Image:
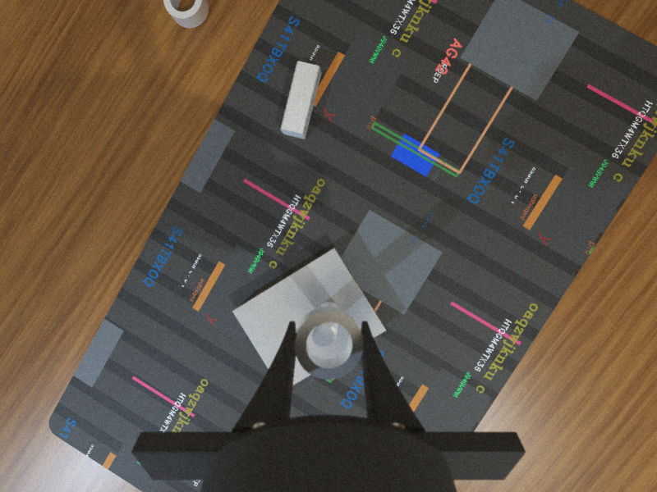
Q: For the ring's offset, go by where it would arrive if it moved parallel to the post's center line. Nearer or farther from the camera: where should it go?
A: farther
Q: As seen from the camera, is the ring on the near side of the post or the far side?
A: near
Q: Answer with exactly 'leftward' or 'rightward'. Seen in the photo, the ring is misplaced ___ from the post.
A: rightward
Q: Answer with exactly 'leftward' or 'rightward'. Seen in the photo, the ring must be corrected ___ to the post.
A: leftward
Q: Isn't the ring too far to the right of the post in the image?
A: Yes
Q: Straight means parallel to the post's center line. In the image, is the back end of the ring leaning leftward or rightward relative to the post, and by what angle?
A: Rightward, 7°
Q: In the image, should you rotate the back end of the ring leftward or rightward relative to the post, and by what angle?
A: Leftward, 7°
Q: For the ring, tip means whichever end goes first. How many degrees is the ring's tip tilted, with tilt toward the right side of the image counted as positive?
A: -7°
